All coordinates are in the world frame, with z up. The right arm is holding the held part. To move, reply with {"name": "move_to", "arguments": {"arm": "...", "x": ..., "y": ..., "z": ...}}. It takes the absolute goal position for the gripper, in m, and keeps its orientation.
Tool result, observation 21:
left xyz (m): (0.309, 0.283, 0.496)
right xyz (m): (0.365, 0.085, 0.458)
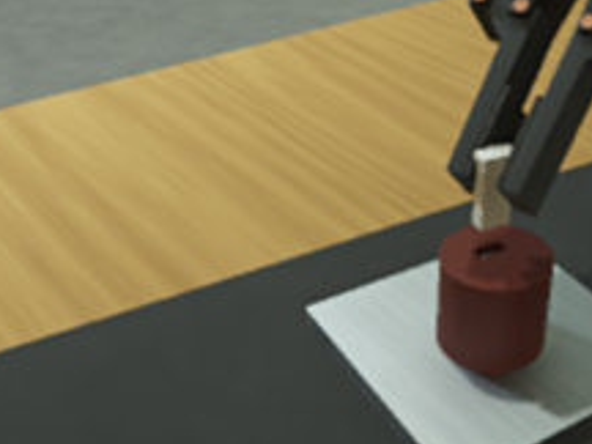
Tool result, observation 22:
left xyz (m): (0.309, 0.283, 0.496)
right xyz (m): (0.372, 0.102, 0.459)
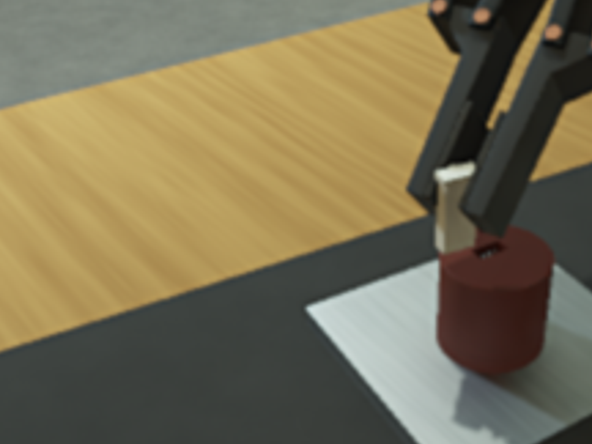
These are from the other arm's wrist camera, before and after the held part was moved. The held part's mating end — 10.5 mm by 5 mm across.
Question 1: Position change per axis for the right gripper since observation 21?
(0.007, 0.017, 0.001)
